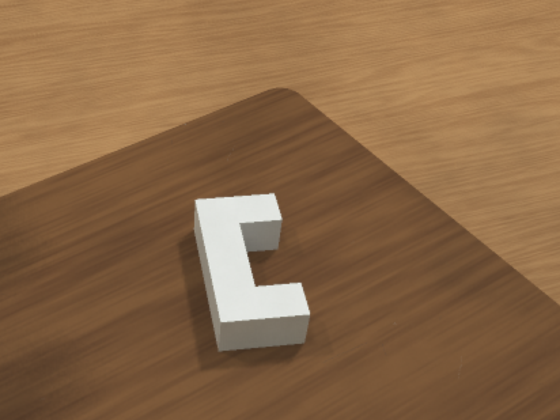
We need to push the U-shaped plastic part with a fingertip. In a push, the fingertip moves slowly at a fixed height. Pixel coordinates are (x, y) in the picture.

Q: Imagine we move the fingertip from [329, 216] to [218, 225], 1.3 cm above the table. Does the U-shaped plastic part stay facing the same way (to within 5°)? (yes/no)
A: no
